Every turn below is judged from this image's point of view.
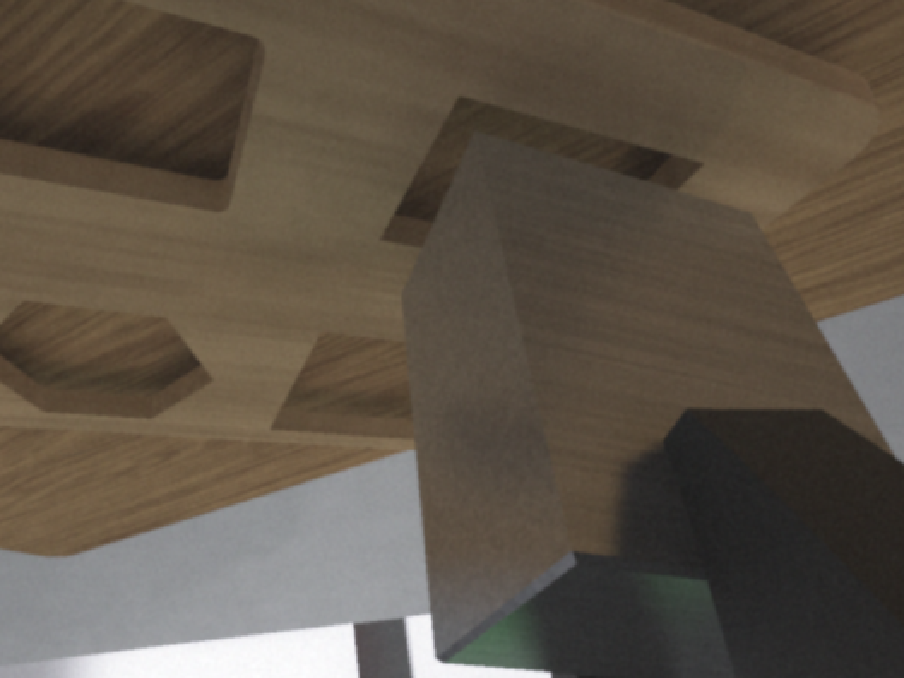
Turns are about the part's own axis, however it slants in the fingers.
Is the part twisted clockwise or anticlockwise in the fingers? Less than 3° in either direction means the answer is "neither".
Clockwise
